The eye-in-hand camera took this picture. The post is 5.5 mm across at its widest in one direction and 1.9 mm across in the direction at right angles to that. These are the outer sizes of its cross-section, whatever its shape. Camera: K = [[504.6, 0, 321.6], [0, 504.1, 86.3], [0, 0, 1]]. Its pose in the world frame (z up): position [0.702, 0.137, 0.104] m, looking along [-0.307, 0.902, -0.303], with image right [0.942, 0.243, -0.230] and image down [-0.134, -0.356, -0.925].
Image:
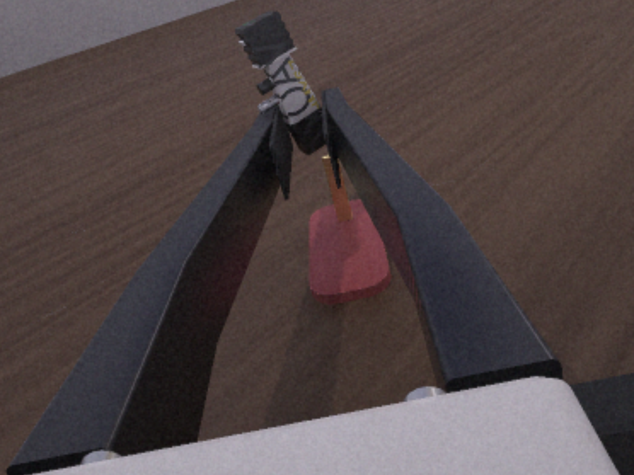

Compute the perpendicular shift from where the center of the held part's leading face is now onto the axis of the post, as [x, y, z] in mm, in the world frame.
[3.9, -1.8, 0.0]
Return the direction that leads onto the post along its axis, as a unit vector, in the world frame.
[0.00, 0.00, -1.00]
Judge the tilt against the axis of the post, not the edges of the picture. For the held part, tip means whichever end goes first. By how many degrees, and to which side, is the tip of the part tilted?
11° to the right
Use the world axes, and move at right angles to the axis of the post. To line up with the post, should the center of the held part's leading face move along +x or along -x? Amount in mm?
3.9 mm +x
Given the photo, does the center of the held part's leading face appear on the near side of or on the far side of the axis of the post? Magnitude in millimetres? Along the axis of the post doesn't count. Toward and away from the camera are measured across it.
3.0 mm to the far side
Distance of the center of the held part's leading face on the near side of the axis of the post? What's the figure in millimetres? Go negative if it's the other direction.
-3.0
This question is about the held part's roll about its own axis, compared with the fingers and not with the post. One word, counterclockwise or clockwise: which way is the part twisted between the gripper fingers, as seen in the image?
counterclockwise
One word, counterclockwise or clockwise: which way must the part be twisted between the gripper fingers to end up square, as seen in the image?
clockwise
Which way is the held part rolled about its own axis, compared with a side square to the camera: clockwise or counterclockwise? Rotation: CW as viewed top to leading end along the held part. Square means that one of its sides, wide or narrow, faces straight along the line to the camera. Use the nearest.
counterclockwise
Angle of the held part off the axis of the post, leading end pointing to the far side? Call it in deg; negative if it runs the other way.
1
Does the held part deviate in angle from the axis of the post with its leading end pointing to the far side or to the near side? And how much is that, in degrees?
1 degree to the far side
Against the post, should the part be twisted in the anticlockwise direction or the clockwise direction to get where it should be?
clockwise
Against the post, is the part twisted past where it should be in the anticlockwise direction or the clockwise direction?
anticlockwise
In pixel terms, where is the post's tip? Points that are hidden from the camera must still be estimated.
(329, 155)
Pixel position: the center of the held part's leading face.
(317, 144)
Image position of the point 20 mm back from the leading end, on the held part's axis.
(292, 94)
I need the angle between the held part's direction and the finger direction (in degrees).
88
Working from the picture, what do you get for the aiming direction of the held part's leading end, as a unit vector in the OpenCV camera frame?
[0.40, 0.86, 0.32]
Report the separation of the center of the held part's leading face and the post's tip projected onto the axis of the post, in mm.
3.6
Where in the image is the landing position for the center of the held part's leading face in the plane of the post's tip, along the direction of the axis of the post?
(319, 153)
